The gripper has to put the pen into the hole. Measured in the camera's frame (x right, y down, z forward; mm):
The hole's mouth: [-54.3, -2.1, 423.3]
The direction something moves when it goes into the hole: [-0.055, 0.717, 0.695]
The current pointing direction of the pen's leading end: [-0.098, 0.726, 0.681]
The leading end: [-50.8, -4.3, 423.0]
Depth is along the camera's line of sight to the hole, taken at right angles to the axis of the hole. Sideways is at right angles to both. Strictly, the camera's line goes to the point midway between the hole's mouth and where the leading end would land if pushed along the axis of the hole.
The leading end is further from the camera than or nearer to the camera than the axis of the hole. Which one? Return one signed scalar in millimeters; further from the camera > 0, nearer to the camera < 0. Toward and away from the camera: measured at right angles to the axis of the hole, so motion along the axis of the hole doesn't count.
0.9
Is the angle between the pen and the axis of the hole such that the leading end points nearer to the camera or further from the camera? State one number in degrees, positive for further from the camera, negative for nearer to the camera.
-0.6
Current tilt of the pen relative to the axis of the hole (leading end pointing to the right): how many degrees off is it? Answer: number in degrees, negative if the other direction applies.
-2.6
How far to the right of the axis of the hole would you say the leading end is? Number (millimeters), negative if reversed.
3.6
